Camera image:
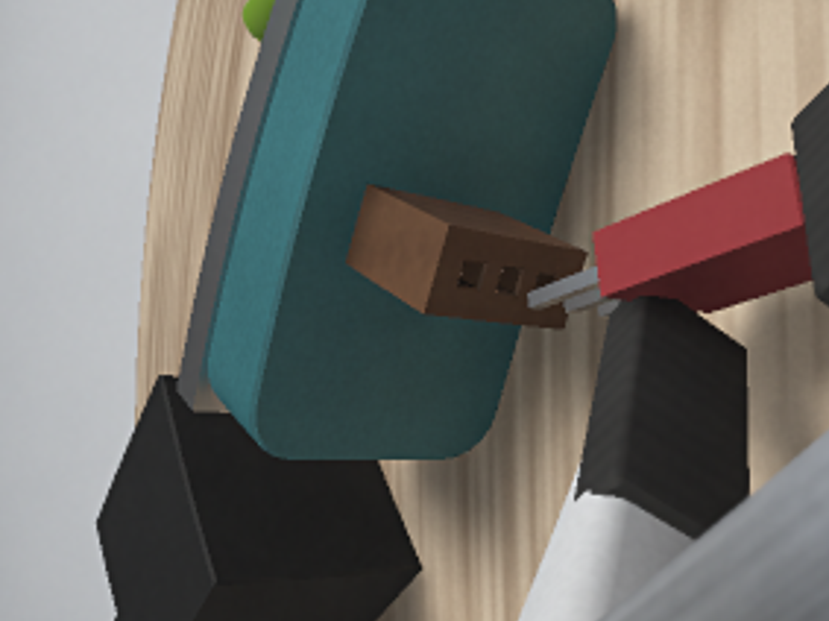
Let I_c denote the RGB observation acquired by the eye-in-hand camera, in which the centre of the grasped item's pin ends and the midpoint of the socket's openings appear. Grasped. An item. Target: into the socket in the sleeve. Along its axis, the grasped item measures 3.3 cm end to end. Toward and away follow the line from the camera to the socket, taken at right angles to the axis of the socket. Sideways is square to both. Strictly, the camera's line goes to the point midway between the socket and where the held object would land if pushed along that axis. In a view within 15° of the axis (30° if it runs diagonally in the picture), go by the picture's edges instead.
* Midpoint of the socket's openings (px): (510, 281)
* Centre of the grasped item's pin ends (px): (569, 306)
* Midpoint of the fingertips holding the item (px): (767, 243)
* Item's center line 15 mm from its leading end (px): (683, 264)
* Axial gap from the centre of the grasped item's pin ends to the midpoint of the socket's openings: 5 mm
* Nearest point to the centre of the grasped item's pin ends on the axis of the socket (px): (542, 298)
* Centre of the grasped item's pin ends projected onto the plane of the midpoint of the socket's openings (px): (537, 289)
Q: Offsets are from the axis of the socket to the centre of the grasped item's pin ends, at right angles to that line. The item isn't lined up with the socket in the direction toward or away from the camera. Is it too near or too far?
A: Too far
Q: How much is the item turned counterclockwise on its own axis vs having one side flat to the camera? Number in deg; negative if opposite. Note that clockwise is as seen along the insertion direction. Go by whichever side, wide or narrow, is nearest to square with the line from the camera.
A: -19
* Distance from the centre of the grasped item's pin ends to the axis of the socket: 4 mm
